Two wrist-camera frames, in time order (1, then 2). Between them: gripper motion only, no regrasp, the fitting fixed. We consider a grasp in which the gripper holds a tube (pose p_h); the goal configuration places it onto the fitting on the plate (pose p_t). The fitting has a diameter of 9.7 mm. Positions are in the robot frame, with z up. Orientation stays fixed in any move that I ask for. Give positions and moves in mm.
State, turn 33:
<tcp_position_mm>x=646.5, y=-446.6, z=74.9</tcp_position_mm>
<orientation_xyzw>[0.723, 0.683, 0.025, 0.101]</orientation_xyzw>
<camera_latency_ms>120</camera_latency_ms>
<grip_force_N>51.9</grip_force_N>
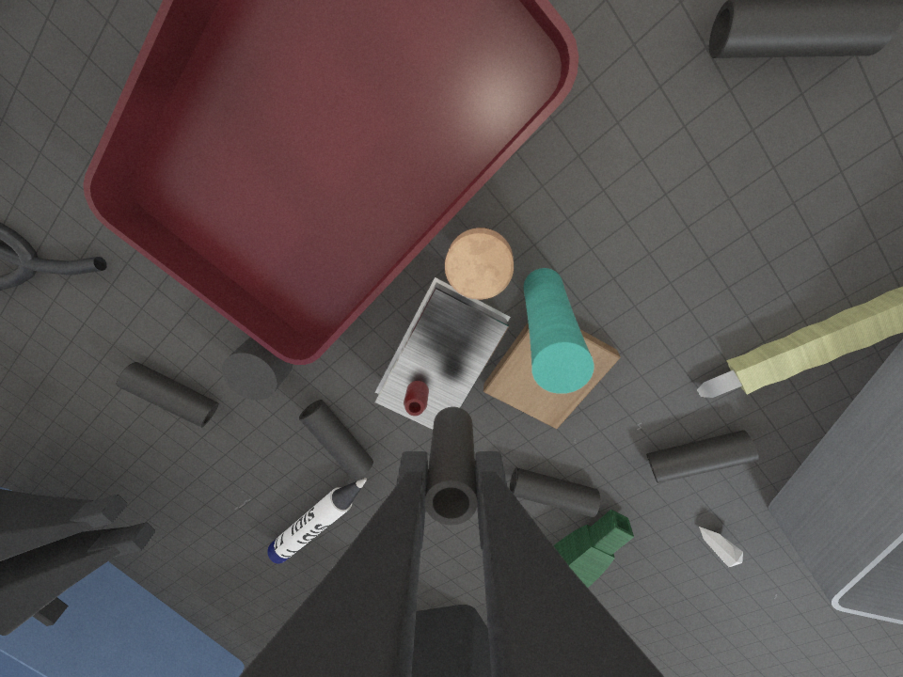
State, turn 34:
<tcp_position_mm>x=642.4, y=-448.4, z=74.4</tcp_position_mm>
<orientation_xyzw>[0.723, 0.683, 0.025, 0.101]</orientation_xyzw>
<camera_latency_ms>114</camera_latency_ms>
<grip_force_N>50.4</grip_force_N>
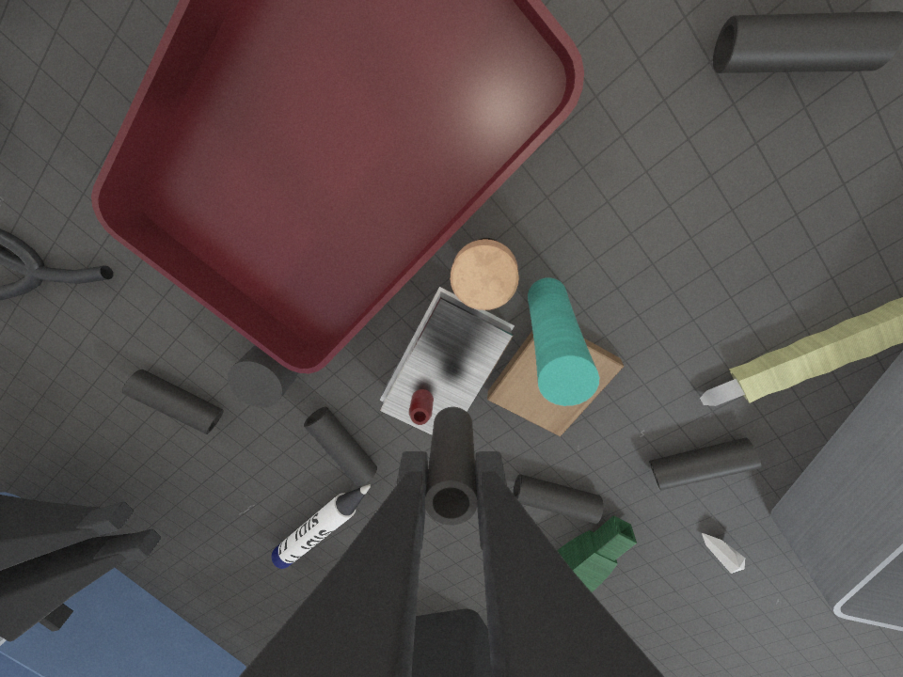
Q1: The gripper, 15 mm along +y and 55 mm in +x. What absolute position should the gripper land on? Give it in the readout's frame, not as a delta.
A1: x=697.4, y=-433.4, z=74.4
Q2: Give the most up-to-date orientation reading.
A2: [0.723, 0.683, 0.025, 0.101]
